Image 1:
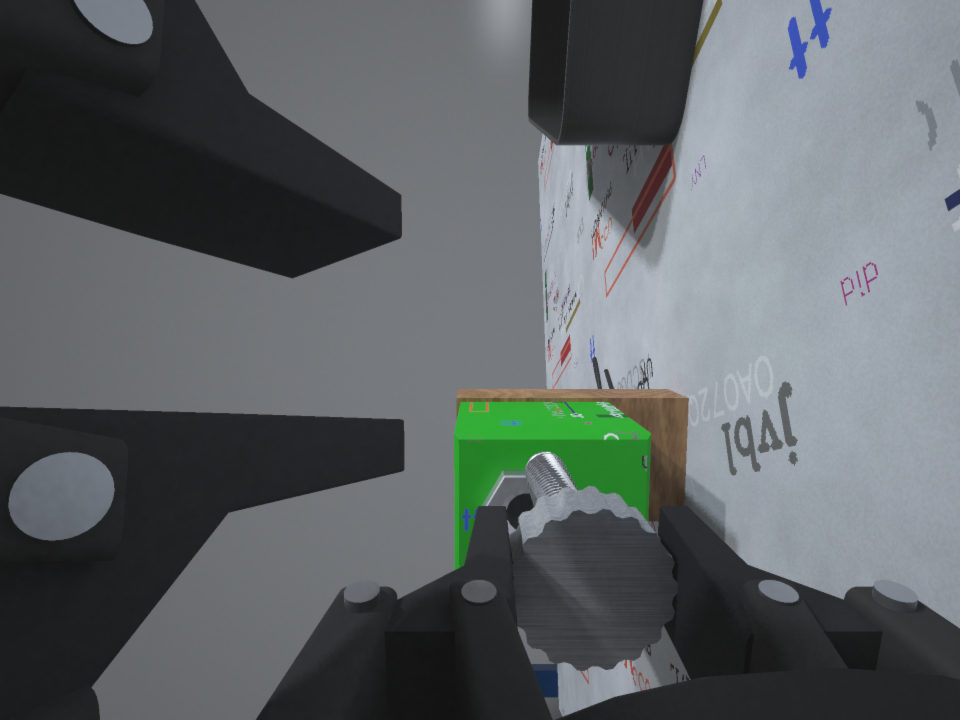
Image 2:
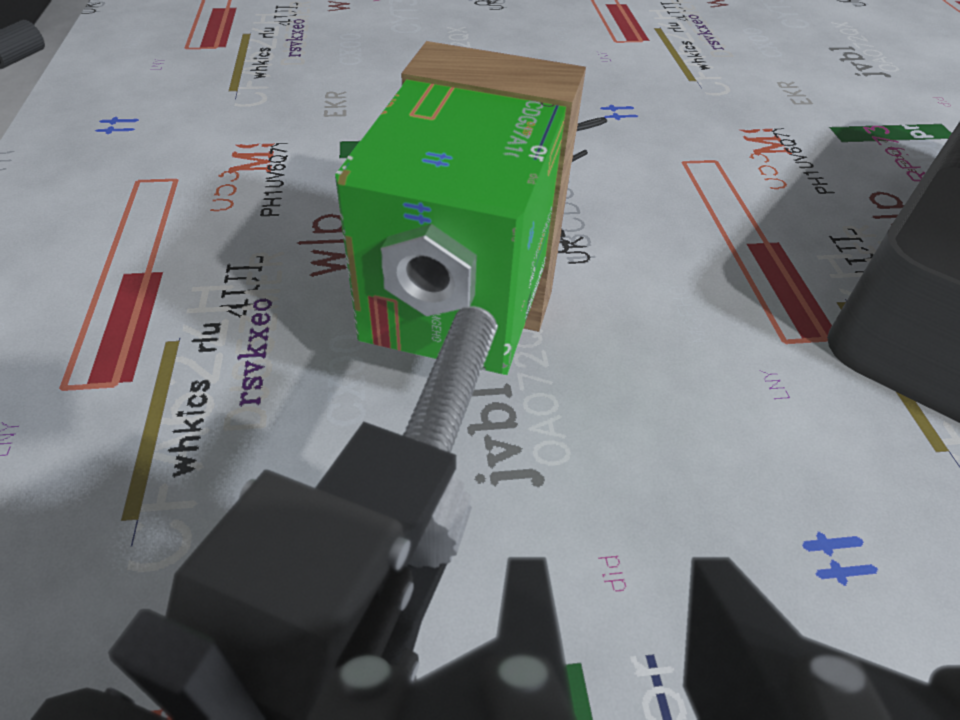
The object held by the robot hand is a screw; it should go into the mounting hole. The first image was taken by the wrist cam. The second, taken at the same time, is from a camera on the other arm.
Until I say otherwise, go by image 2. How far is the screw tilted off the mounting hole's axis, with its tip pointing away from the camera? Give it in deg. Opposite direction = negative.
0

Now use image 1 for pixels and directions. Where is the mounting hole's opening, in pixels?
(527, 515)

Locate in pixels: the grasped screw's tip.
(544, 470)

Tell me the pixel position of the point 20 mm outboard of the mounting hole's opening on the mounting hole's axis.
(534, 544)

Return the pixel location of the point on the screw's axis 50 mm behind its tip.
(576, 550)

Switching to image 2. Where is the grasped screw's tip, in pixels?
(476, 321)

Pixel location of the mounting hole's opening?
(425, 279)

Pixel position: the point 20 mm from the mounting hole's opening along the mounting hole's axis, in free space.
(400, 328)

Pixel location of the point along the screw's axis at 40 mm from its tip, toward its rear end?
(429, 438)

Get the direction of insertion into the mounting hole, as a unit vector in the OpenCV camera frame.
[0.27, -0.71, 0.65]

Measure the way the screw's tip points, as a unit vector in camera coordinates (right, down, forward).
[0.27, -0.71, 0.65]

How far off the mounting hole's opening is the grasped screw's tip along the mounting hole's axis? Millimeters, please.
7 mm

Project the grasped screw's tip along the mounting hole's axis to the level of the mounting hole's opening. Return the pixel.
(483, 303)

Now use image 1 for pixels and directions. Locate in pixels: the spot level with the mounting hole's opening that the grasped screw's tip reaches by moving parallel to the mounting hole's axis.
(541, 463)

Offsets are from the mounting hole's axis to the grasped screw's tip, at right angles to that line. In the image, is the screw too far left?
No

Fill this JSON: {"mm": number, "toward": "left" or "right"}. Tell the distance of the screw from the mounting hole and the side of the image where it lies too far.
{"mm": 9, "toward": "right"}
